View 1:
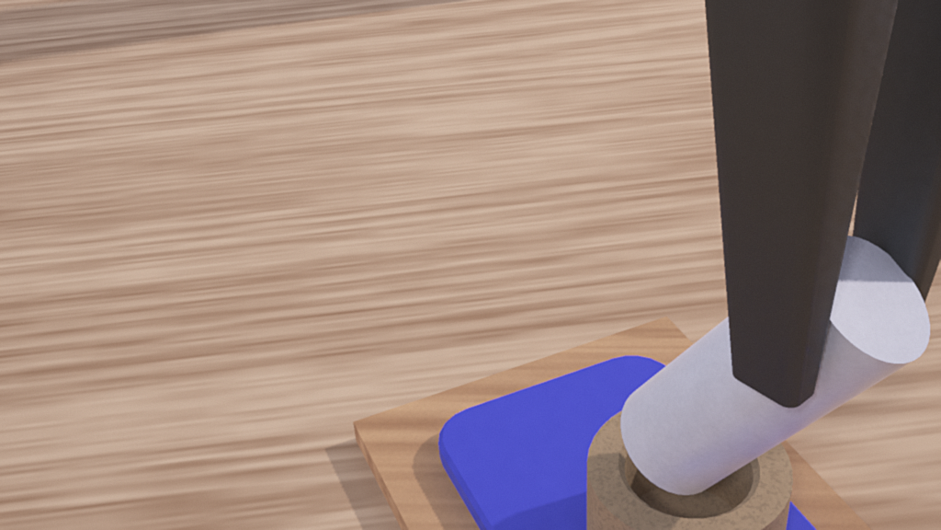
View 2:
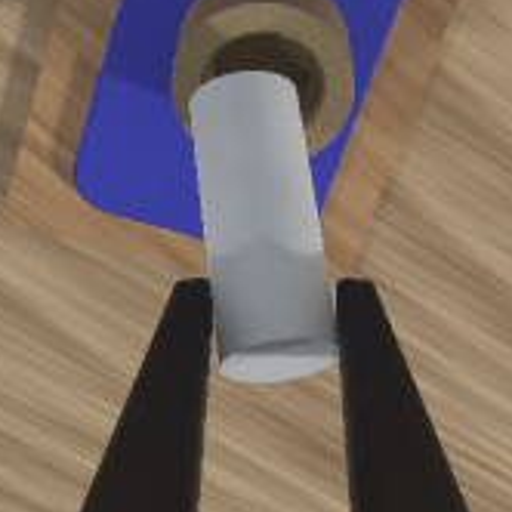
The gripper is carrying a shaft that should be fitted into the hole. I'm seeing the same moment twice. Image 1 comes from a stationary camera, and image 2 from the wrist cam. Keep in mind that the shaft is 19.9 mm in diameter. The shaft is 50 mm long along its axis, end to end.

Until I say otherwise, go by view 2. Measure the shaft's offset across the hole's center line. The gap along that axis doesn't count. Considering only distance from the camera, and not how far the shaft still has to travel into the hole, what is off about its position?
It is too close to the camera
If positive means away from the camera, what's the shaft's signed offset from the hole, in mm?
-1.1 mm
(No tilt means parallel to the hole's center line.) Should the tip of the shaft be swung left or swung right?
It should be swung right.
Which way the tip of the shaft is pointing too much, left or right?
It points too much to the left.
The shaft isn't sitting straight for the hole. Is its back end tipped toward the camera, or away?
Away
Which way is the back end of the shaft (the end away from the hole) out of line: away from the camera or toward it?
Away from the camera
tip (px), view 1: [671, 438]
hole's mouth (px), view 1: [688, 465]
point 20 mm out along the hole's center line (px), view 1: [695, 378]
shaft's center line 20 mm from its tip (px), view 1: [742, 388]
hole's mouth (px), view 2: [262, 88]
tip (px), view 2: [243, 100]
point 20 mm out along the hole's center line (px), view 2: [261, 136]
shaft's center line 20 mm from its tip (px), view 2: [257, 197]
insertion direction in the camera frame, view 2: [0.00, -0.38, 0.93]
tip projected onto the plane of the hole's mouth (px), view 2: [244, 82]
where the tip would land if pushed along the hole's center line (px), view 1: [669, 472]
